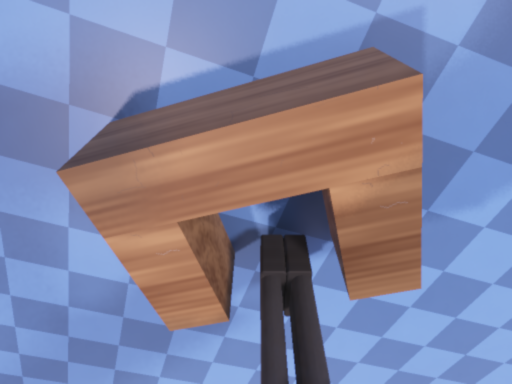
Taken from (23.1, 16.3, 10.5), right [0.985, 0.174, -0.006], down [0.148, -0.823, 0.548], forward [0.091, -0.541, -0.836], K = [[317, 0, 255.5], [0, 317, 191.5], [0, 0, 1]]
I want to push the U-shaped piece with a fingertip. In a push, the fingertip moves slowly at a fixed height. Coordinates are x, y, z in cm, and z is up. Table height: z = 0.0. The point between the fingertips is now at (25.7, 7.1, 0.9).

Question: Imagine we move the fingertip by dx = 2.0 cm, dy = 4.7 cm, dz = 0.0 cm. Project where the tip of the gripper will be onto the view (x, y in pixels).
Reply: (368, 166)

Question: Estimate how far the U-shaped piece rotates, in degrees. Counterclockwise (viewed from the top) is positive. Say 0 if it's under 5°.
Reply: 32
